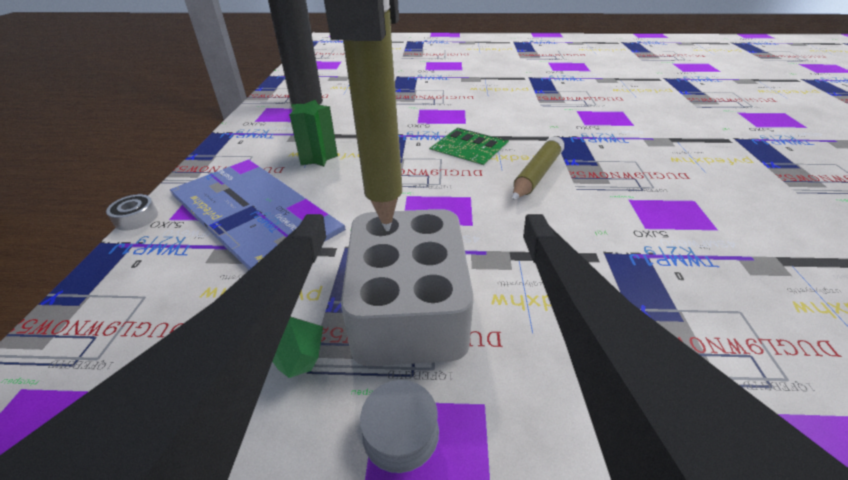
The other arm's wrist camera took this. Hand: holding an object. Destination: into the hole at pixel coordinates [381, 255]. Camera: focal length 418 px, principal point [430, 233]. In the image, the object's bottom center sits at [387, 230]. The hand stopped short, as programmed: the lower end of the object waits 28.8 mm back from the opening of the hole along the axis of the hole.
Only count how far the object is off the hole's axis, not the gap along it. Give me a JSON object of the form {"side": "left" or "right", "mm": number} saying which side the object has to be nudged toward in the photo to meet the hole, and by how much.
{"side": "left", "mm": 4.7}

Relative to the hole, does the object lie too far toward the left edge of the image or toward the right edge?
It lies too far toward the right edge.

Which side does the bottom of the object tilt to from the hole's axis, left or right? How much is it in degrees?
0.8 degrees right

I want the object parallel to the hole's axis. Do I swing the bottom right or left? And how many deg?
0.8 degrees left

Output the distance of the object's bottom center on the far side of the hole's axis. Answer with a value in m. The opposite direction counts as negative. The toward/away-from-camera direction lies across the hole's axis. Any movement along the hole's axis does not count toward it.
-0.0135

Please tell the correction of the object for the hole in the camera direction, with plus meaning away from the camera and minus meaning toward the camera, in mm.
+13.5 mm

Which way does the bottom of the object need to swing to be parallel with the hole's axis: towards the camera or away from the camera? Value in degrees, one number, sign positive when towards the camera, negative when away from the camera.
-1.0
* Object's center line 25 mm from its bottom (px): [383, 188]
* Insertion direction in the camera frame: [0.01, 0.78, 0.63]
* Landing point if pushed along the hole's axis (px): [391, 270]
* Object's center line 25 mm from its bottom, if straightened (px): [383, 188]
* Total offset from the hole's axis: 0.0143 m
